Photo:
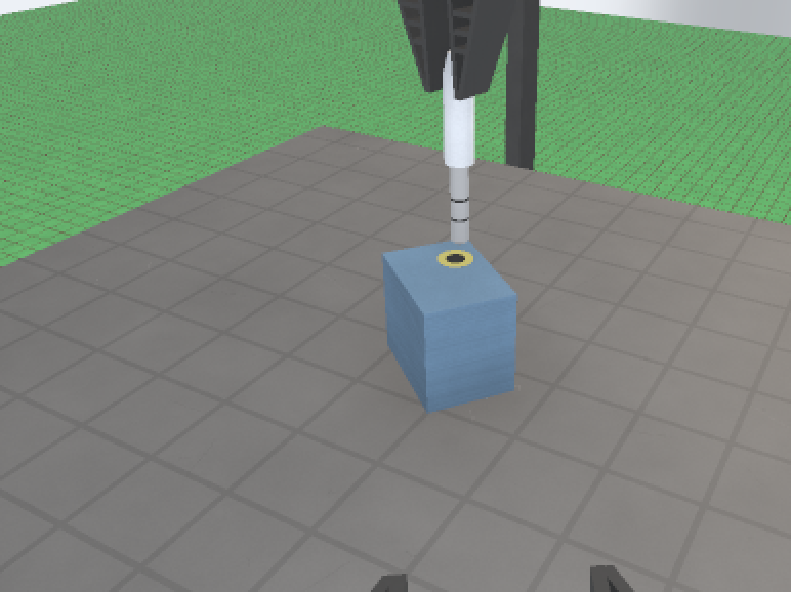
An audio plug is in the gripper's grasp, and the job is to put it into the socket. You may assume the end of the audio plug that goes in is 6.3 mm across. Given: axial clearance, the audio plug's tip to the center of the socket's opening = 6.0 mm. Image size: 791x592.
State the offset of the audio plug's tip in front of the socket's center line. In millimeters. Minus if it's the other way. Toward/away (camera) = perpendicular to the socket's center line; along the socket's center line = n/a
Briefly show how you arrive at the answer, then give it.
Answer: Bottom at x=460, y=241, socket at x=455, y=258
Gap along the axis ≈ 6.0 mm
Pushed straight in, it lands at x=460, y=256
Its miss has a component of 2.3 px away from the viewer
Scale that way ≈ 1.32 px/mm
Offset = 2.3 / 1.32 = 1.7 mm
=> -1.7
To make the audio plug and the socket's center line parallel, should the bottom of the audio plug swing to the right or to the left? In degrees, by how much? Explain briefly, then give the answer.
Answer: Bottom at x=460, y=241
50 mm back along its center line: x=458, y=104
If it were straight, that would be at x=458, y=104
The difference has a component of 0.0 px to the left
At about 3.08 px/mm, that's 0.0 / 3.08 = 0.0 mm
Its top leans asin(0.0 / 50) = 0° that way
=> 0°
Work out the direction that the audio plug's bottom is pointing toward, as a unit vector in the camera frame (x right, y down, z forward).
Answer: [-0.02, 0.88, 0.48]
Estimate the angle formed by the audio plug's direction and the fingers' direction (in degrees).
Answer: 0°
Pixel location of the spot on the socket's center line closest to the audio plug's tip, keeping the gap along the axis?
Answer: x=455, y=243
